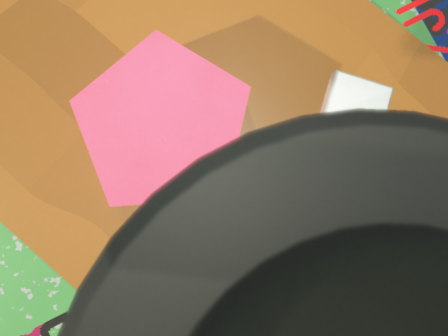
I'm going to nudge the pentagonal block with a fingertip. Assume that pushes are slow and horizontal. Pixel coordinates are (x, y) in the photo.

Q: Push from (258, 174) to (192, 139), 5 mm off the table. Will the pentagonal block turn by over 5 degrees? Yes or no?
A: No
